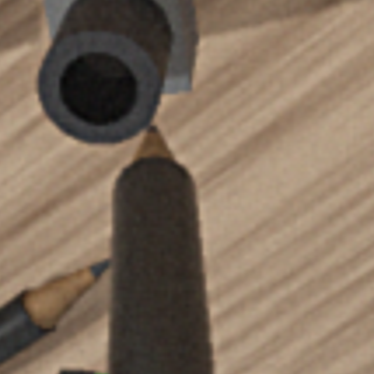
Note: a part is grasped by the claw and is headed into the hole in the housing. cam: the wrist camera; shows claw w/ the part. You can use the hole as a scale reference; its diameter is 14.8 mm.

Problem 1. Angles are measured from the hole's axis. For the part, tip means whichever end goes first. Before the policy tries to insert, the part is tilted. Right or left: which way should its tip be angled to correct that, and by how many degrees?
Right, 6 degrees
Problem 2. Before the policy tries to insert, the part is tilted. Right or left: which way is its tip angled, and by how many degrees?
Left, 6 degrees
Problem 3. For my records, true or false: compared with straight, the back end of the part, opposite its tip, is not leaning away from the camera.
True
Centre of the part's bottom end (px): (152, 126)
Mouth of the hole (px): (98, 89)
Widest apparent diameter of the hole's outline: 80 px
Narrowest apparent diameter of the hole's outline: 73 px
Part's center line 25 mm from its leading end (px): (154, 193)
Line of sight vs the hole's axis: 24°
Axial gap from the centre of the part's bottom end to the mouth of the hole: 14 mm
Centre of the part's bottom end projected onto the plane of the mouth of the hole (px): (159, 95)
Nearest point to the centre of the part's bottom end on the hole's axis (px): (88, 120)
